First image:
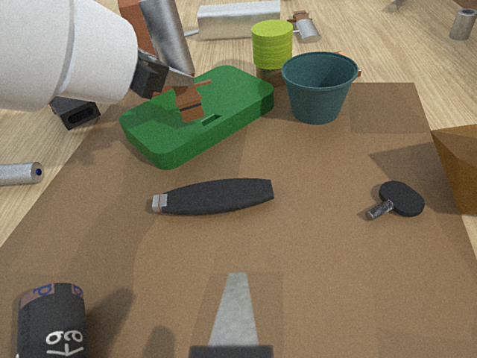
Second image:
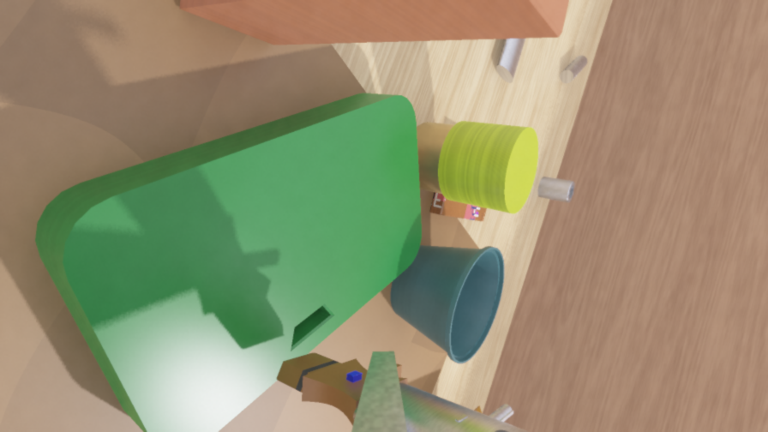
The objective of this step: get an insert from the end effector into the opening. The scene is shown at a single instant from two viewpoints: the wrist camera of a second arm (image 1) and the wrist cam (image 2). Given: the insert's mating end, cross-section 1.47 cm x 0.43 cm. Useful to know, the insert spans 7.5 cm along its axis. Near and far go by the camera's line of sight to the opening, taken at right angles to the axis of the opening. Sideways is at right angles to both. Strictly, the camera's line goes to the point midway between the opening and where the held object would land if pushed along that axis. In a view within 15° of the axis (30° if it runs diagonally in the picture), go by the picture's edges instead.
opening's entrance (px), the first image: (210, 119)
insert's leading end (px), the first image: (194, 118)
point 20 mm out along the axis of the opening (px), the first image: (205, 94)
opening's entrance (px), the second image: (311, 324)
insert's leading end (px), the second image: (298, 364)
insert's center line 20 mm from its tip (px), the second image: (350, 387)
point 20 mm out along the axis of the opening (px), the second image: (361, 350)
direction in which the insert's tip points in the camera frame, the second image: [-0.77, -0.06, 0.64]
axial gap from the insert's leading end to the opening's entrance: 7.9 mm
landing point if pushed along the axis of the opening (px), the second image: (279, 352)
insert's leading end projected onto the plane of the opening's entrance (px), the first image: (196, 127)
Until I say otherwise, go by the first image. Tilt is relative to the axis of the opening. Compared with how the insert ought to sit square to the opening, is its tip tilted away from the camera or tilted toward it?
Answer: Toward it
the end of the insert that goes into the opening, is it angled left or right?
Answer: right
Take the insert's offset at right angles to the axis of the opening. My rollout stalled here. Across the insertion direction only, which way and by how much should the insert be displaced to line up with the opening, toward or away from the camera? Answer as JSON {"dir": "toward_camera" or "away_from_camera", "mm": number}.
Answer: {"dir": "away_from_camera", "mm": 7.0}
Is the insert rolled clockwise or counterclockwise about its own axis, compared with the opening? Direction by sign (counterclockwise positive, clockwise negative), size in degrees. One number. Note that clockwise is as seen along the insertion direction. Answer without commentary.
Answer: -26
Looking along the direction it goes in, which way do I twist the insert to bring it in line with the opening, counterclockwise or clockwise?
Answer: Twist it 26° counterclockwise.
